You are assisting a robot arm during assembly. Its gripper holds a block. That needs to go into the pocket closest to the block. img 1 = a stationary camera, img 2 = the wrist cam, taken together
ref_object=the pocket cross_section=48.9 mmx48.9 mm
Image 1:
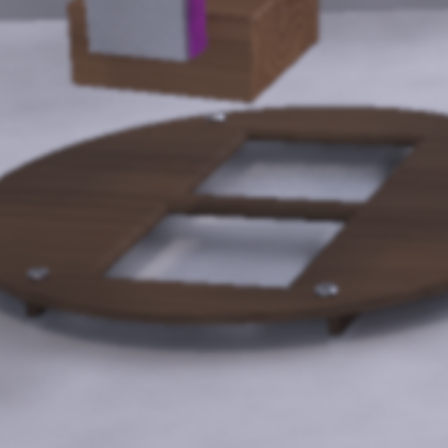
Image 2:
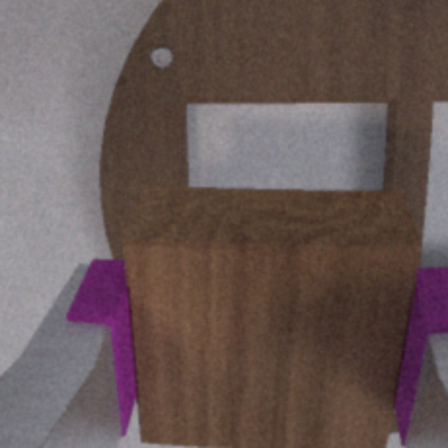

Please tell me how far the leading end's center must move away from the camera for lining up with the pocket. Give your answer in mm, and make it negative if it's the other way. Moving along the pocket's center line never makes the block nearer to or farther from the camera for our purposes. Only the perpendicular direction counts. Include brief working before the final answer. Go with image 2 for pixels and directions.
Image 2: leading end at (270, 293), pocket at (286, 200)
Image 1: leading end at (197, 64), pocket at (223, 242)
Let g be the gap along the axis, d the offset away from image 2's camera, and s the offset to the right in image 2
s ≈ -4.5 mm
In image 2 it looks 17.4 mm out along the axis: 0.4 g + 0.92 d + 0.03 s = 17.4
In image 1 it looks 42.1 mm out along the axis: 0.94 g - 0.11 d + 0.32 s = 42.1
Solving: g = 46.2 mm, d = -1.0 mm
Answer: 1.0
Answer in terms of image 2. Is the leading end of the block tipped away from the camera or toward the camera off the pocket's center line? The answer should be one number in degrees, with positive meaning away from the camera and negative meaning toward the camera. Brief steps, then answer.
Leading end at (270, 293)
20 mm back along its center line: (267, 361)
If it were straight, that would be at (271, 356)
The difference has a component of 5.9 px away from the camera
At about 4.82 px/mm, that's 5.9 / 4.82 = 1.2 mm
Its tail end leans asin(1.2 / 20) = 3° that way, so its leading end points toward the camera
Answer: -3
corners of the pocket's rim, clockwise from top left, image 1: (93, 272), (166, 205), (348, 213), (284, 283)
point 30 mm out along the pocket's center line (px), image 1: (213, 124)
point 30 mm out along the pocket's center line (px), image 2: (291, 257)
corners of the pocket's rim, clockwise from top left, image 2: (185, 105), (389, 104), (377, 283), (191, 284)
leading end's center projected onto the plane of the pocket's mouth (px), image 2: (268, 197)
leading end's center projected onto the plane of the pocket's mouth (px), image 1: (214, 249)
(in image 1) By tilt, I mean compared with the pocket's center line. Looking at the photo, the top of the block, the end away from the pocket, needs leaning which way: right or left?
left
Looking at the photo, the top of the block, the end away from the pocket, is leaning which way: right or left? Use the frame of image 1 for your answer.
right
